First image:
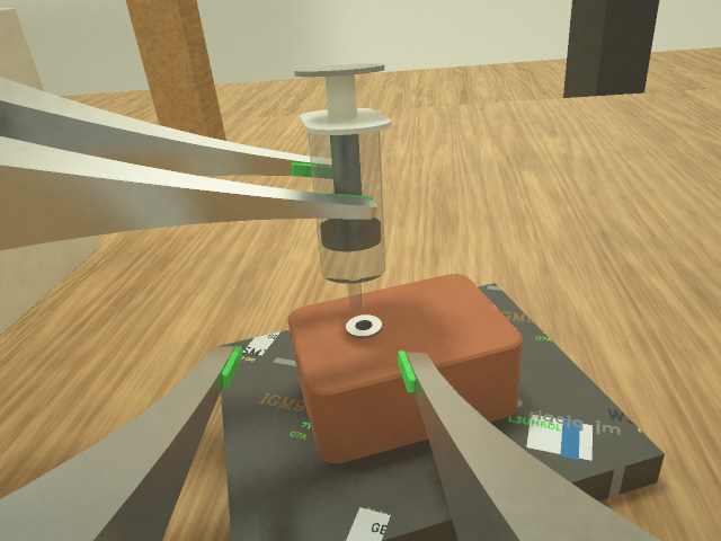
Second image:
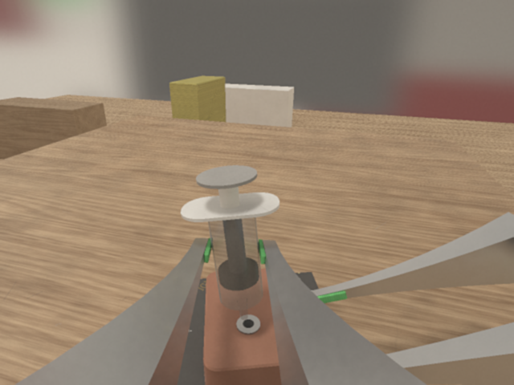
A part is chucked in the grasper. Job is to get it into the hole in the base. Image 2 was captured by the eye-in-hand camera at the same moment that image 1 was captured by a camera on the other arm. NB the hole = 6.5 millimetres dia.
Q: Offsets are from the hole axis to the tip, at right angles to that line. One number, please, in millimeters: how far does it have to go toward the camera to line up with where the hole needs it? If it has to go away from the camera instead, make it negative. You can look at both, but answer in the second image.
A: -2 mm
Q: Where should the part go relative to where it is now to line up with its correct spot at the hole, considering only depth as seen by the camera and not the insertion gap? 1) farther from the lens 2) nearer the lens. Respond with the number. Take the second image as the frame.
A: 1
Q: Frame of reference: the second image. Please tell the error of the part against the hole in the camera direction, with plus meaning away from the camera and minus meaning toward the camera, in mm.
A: -2 mm
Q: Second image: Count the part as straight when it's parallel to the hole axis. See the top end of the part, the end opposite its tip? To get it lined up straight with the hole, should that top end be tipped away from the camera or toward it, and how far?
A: Toward the camera, 2.7 degrees.
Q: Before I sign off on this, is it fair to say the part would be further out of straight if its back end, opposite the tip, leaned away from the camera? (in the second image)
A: Yes
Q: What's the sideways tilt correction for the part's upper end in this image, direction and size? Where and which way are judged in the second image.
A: Right, 5.5°
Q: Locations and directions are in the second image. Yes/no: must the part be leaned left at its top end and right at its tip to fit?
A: no
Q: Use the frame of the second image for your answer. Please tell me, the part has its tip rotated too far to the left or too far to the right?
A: Too far to the right.
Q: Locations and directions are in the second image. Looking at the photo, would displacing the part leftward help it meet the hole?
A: No
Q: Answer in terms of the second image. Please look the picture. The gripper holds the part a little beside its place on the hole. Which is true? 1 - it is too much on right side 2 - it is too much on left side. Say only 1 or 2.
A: 2
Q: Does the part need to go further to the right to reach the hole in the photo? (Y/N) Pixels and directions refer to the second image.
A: Y
